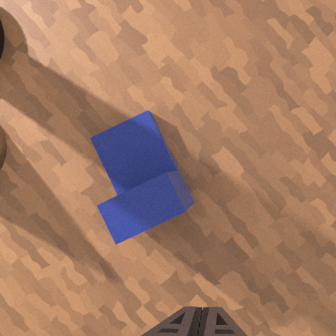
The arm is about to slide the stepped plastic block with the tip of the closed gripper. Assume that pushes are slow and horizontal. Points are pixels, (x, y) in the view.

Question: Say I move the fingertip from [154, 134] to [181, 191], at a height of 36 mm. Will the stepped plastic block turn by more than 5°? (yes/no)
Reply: yes
